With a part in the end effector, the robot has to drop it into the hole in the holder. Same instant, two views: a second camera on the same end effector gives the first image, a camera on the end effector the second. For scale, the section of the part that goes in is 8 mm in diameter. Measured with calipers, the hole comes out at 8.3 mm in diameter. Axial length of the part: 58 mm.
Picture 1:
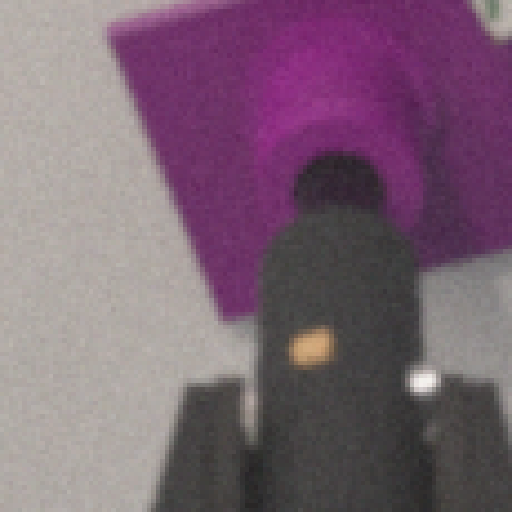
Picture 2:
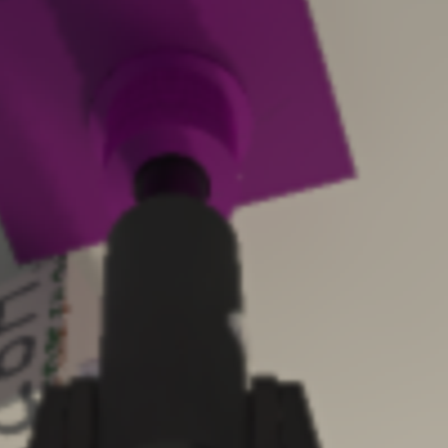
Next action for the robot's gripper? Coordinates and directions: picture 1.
It's lined up and straight, so push it straight in.
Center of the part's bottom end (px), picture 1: (339, 194)
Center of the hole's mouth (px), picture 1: (339, 192)
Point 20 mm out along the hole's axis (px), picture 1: (339, 307)
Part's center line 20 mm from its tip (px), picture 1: (339, 309)
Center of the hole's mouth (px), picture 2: (171, 187)
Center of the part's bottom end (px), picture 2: (171, 187)
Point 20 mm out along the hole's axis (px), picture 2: (172, 279)
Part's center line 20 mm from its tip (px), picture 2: (172, 279)
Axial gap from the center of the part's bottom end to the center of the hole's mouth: 0.0 cm
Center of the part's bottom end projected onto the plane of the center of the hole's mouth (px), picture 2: (171, 186)
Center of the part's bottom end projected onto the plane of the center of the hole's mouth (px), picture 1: (339, 193)
